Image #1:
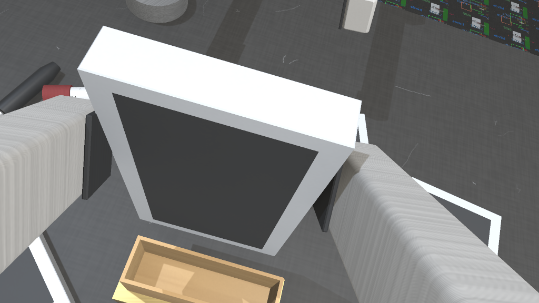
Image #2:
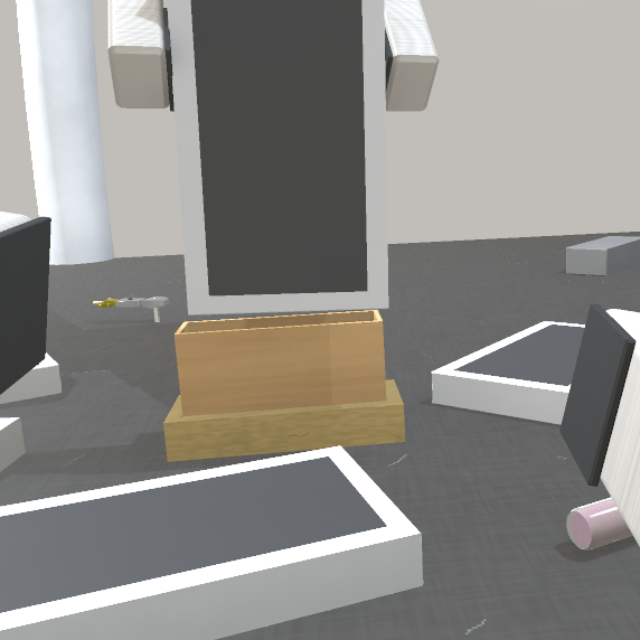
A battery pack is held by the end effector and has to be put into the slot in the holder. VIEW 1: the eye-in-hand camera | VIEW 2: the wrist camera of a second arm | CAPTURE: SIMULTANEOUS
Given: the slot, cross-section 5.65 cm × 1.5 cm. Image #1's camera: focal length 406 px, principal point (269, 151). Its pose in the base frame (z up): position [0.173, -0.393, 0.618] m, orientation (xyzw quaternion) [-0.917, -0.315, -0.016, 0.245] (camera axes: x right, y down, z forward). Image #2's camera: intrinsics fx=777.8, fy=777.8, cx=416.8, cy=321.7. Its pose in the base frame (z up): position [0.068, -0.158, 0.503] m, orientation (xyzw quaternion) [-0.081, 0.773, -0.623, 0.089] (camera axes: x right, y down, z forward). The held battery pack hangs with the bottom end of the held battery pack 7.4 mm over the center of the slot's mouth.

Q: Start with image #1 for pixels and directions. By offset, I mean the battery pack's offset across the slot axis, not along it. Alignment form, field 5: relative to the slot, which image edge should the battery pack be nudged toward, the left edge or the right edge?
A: Left edge
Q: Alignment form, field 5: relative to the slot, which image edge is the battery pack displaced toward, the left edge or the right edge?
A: Right edge
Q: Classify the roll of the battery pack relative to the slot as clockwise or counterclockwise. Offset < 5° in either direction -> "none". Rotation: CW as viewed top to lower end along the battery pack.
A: none
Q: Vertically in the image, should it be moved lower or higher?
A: Lower
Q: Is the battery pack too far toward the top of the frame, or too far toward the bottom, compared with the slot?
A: Too far toward the top
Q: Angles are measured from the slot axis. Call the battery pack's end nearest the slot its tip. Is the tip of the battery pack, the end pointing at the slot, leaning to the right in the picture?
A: Yes
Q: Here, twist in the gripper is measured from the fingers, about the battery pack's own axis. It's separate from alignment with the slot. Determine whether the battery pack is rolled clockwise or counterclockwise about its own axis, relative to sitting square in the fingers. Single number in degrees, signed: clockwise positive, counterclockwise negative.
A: 8.2
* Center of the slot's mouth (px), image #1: (204, 279)
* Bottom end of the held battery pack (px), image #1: (211, 224)
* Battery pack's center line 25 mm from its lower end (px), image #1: (214, 202)
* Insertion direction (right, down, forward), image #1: [-0.18, 0.44, 0.88]
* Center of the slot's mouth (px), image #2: (281, 321)
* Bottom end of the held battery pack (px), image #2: (290, 308)
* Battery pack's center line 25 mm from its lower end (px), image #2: (286, 216)
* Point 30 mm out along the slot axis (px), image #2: (273, 220)
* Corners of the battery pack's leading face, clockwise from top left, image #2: (193, 307), (384, 301), (388, 308), (188, 315)
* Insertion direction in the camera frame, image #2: [0.04, 0.98, 0.21]
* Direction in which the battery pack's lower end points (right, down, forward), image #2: [0.01, 0.98, 0.20]
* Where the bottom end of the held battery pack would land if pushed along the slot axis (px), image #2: (292, 334)
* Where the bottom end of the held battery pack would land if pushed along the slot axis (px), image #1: (210, 229)
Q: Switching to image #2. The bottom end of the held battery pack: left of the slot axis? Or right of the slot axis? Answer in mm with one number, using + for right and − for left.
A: 3
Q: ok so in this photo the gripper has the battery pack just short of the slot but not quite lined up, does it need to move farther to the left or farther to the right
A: farther to the left
